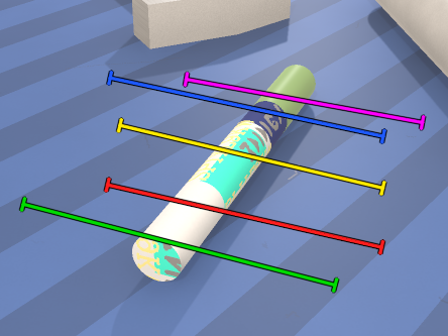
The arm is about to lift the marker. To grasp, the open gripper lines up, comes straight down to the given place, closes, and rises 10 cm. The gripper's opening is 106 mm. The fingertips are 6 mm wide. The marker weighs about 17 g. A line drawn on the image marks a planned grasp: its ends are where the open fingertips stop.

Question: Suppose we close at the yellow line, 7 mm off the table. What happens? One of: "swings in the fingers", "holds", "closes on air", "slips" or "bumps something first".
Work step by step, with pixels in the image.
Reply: Open fingertips: (119, 125) and (382, 188)
Way in: clear.
The fingers overlap it by 9 mm from their tips.
Width at the pads: 15 mm
Once gripped, the pads press on it head-on.
Weight: about 17 g
Center of mass: (241, 152), 0 mm horizontally from the middle of where it's gripped
The pads can hold that.
Answer: holds
